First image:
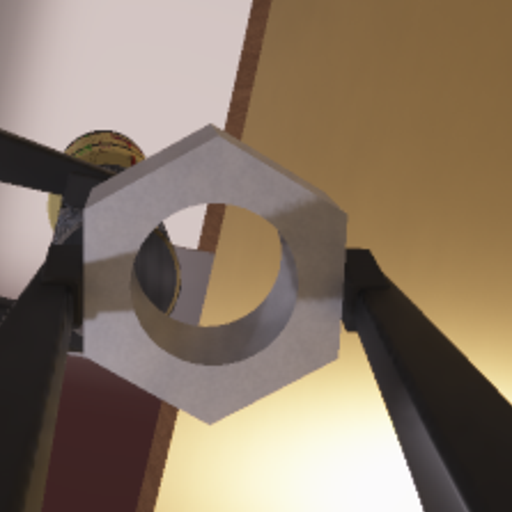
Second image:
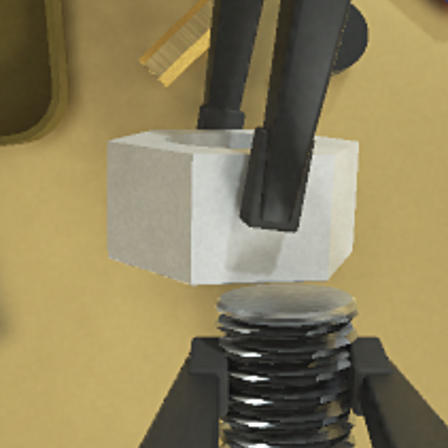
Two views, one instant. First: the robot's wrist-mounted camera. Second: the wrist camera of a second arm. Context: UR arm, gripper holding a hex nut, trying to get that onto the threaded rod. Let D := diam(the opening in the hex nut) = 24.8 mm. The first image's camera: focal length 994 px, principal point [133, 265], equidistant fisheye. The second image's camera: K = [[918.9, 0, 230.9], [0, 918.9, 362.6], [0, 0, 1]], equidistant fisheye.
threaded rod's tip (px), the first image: [113, 279]
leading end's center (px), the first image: [207, 255]
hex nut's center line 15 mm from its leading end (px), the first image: [212, 277]
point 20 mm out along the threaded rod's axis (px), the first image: [116, 307]
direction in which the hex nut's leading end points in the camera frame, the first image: [0.02, -0.23, 0.97]
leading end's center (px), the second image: [233, 255]
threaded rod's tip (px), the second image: [286, 297]
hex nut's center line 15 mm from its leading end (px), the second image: [236, 171]
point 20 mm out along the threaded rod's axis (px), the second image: [285, 174]
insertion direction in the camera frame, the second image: [0.02, 0.96, 0.29]
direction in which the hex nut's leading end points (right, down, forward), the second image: [-0.03, 0.94, 0.34]
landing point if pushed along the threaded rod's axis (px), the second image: [234, 280]
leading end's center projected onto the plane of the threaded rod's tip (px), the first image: [204, 250]

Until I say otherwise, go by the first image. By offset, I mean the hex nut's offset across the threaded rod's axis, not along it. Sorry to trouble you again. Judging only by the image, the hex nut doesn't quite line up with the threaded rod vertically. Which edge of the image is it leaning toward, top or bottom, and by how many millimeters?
Top, 5 mm

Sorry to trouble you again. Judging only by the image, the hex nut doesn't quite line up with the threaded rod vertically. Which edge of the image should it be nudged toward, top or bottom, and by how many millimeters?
Bottom, 5 mm

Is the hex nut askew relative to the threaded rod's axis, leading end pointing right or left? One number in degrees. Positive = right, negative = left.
4

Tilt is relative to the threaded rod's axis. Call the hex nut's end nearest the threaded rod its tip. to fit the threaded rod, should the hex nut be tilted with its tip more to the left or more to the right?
left

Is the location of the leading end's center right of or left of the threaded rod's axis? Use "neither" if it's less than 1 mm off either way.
right

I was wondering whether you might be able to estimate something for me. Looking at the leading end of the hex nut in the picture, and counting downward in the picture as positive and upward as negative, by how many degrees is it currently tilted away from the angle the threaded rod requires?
-2°

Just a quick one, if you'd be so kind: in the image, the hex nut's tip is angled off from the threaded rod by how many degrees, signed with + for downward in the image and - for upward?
-2°

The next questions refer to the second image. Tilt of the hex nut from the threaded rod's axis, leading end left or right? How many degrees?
3° left
